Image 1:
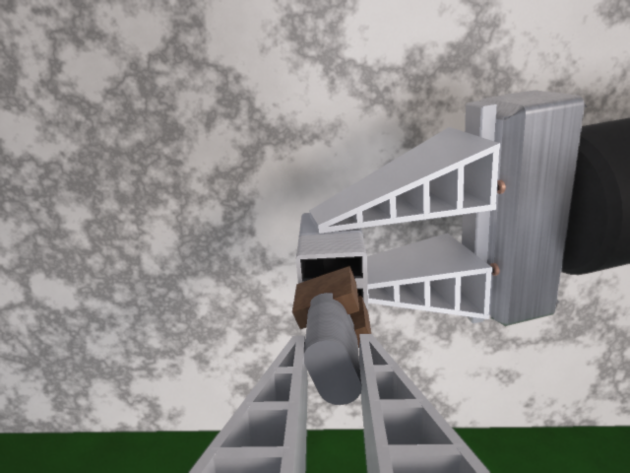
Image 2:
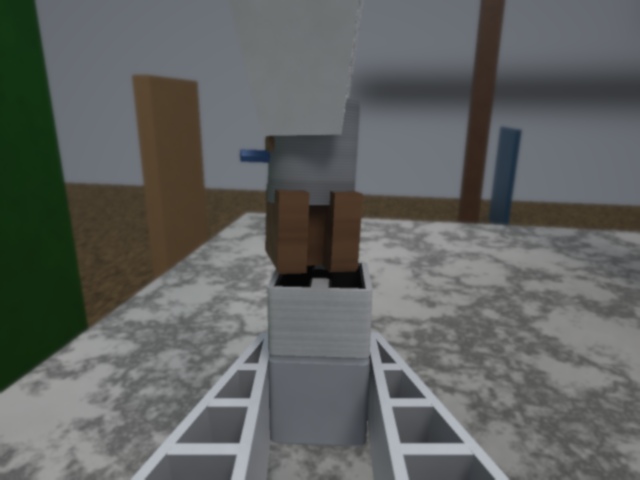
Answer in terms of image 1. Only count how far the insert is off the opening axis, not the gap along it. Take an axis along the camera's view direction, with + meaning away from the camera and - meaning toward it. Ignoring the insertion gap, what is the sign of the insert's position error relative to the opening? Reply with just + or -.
+

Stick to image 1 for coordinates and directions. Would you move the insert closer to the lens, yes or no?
Yes

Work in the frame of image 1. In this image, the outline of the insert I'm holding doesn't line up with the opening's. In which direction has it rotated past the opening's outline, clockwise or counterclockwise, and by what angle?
Counterclockwise, 18°.

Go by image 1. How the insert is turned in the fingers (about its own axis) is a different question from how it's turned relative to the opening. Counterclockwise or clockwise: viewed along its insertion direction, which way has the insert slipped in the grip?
It has slipped counterclockwise in the grip.

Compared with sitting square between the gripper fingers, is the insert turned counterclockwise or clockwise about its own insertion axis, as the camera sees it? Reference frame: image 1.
Counterclockwise

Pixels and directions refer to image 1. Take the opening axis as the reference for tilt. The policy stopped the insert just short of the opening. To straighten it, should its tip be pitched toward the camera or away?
Its tip should be pitched toward the camera.

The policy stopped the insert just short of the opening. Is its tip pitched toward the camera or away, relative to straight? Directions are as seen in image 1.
Its tip is pitched away from the camera.

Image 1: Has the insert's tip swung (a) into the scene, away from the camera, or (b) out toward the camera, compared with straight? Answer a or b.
a
